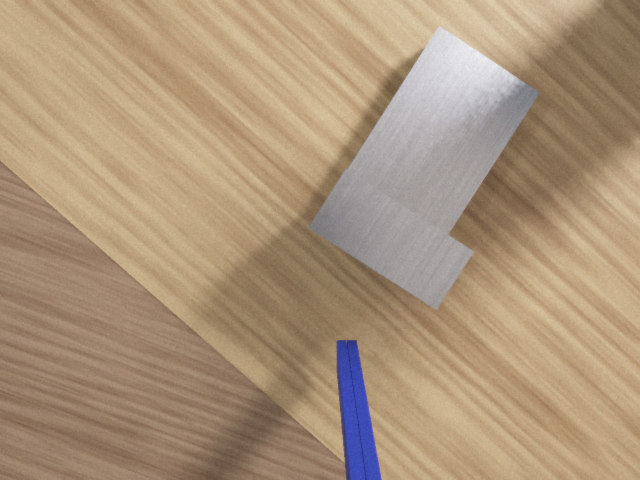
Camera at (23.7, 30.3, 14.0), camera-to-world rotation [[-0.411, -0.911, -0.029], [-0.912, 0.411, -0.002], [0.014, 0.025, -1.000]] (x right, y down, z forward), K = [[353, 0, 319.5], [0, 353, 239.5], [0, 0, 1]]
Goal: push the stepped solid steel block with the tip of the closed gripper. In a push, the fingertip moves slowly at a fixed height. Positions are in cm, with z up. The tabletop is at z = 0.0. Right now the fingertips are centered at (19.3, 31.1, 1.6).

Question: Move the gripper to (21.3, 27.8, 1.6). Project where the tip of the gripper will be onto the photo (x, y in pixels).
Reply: (407, 262)

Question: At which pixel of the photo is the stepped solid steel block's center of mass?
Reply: (408, 186)

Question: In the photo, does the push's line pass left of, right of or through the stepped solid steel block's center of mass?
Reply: Right of it

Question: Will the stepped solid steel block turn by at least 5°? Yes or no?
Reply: Yes
